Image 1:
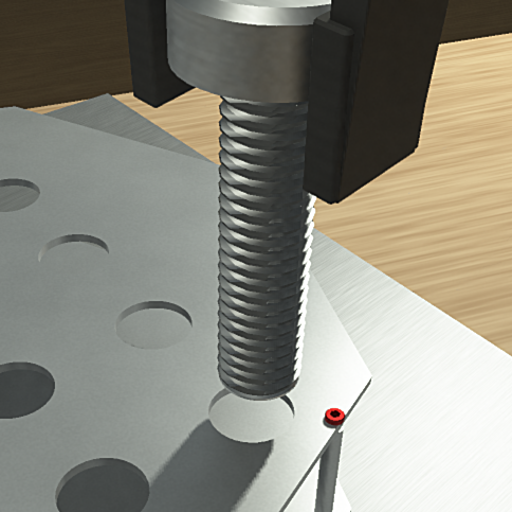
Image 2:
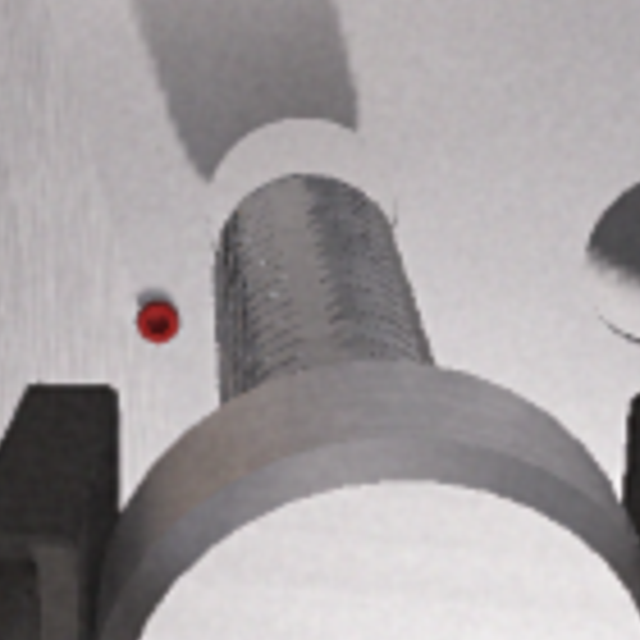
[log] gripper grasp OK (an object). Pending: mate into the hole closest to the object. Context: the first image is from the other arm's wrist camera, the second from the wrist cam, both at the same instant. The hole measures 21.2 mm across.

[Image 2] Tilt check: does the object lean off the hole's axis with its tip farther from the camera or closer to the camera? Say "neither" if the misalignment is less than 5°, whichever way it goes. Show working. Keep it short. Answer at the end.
If it were straight, the object would be seen about 18° from end-on
It's seen about 19° from end-on
Its back end leans 19 - 18 = 1° farther from the camera, so its tip points closer to the camera
Answer: neither
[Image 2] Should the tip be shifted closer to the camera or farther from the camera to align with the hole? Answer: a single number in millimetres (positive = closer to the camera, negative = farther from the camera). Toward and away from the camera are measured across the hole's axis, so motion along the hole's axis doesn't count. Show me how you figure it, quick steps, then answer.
Image 2: tip at [305, 259], hole at [302, 212]
Image 1: tip at [258, 375], hole at [251, 411]
Let g be the gap along the axis, d the offset away from image 2's camera, and s the offset to the right in image 2
s ≈ -0.6 mm
In image 2 it looks 4.9 mm out along the axis: 0.29 g + 0.96 d = 4.9
In image 1 it looks 8.7 mm out along the axis: 0.72 g + 0.6 d + 0.36 s = 8.7
Solving: g = 10.9 mm, d = 1.8 mm
Answer: 1.8
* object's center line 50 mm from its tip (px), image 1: [267, 185]
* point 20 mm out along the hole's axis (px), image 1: [253, 348]
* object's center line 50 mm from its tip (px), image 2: [342, 458]
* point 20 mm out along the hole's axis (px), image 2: [313, 269]
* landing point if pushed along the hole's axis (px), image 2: [299, 229]
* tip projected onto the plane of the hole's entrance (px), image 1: [257, 407]
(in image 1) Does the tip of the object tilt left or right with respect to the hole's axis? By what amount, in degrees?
left, 1°
